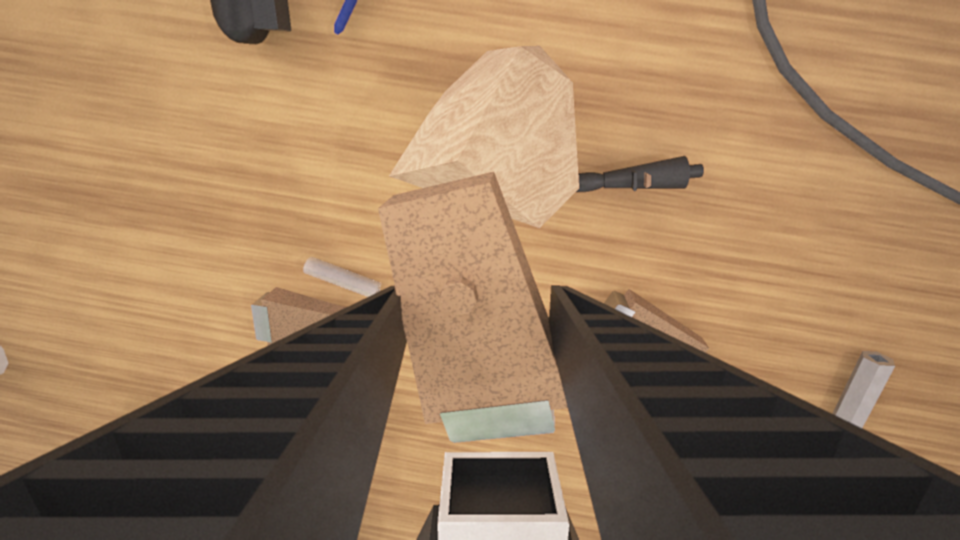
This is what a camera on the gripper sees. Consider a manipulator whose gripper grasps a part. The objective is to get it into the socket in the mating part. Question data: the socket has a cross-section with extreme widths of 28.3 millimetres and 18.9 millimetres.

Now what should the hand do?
Tilt the part's back end 14.1° right and 3.4° to the far side, pivoting on its tip. Twist it 6.9° counterclockwise, as seen from its back end. Move the part 1 mm to the near side. Then push it straight in.
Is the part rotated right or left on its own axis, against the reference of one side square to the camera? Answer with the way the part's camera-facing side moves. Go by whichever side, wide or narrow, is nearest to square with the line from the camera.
Left
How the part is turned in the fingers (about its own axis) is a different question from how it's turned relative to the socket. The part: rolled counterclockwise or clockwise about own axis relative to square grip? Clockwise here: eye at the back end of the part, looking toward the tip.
Clockwise
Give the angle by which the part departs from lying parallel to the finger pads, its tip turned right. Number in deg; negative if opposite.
14.3
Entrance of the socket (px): (501, 483)
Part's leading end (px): (504, 414)
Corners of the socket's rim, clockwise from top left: (452, 457), (546, 457), (557, 514), (448, 515)
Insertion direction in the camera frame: [0.00, 0.93, 0.36]
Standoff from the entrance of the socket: 23 mm
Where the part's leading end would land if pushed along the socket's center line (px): (502, 481)
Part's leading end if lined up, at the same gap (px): (502, 416)
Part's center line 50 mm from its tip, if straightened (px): (509, 227)
